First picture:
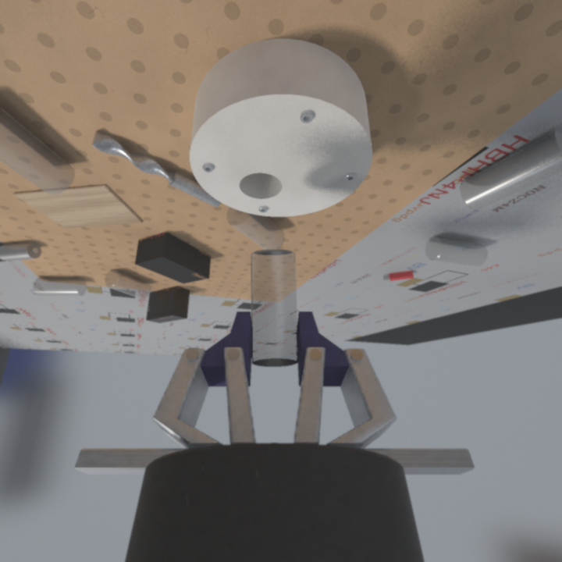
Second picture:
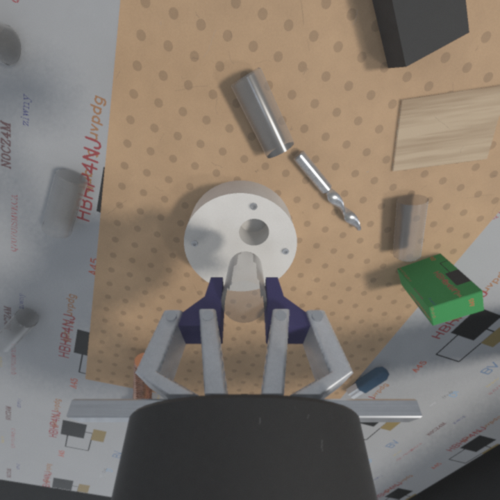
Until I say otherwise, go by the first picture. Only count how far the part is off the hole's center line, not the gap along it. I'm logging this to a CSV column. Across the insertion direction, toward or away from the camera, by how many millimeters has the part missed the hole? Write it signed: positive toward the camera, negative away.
4.1
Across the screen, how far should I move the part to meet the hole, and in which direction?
6.0 mm to the left
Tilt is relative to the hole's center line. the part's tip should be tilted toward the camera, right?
no
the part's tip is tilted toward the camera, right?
yes
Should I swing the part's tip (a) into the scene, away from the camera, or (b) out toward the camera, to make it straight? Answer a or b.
a
